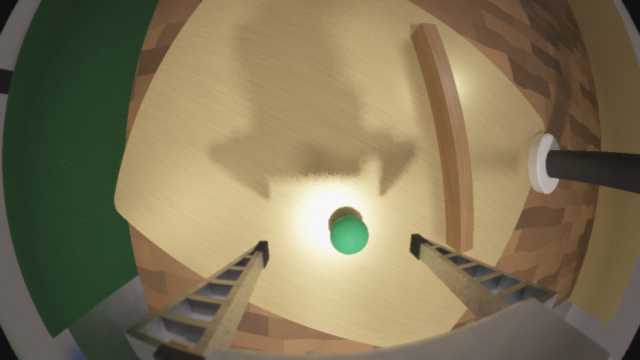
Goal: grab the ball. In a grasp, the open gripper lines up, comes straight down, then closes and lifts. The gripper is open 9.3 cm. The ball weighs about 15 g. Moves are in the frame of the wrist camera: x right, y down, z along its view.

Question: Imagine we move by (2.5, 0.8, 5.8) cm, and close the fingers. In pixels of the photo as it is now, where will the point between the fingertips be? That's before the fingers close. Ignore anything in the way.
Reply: (362, 236)

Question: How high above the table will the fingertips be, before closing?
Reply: 2.1 cm

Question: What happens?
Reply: It's held firmly, and lifts cleanly.
